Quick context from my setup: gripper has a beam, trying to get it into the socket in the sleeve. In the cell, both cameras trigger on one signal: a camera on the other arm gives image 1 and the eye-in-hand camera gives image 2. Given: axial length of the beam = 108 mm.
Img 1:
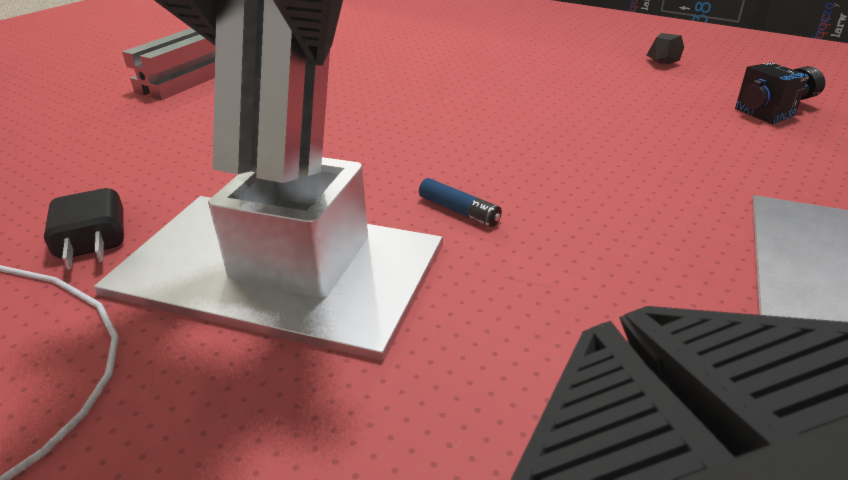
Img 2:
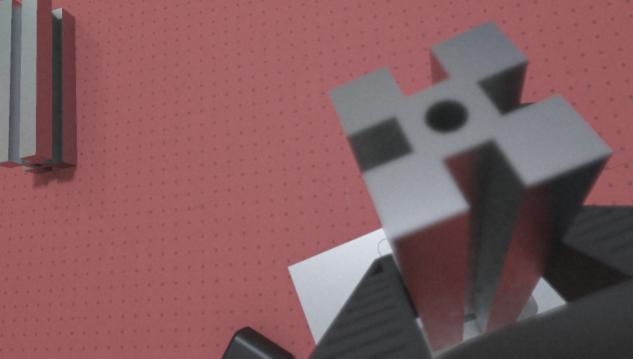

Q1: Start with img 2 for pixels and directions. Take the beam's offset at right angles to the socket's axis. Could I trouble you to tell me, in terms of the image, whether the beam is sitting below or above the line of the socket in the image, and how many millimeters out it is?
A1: Below, 7.2 mm
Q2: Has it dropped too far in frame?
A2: Yes
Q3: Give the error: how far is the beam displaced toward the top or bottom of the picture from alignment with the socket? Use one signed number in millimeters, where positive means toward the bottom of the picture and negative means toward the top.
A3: +7.2 mm
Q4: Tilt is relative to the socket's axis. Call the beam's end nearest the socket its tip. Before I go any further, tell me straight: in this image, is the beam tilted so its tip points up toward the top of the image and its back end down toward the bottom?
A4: No
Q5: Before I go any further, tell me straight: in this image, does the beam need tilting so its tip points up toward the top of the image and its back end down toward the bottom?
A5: Yes
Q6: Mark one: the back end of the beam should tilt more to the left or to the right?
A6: right
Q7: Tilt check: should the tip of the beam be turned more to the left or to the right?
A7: left
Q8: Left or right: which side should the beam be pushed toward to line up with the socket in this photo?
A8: right
